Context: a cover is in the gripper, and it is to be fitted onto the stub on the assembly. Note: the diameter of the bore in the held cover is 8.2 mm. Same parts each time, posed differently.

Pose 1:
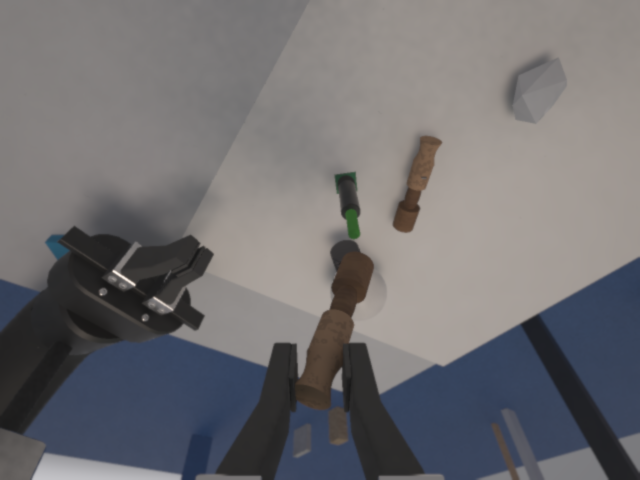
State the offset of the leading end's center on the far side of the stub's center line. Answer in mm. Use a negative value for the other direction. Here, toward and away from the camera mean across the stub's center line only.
3.1
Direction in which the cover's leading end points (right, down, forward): [0.31, -0.57, 0.76]

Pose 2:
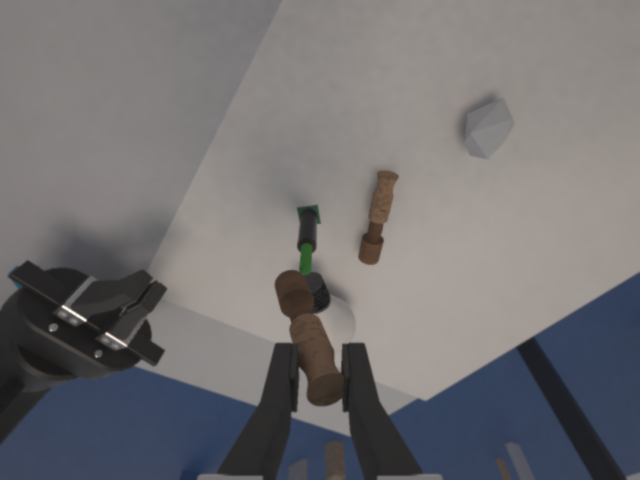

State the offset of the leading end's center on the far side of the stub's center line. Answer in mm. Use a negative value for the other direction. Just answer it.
2.5
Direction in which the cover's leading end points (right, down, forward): [-0.26, -0.38, 0.89]
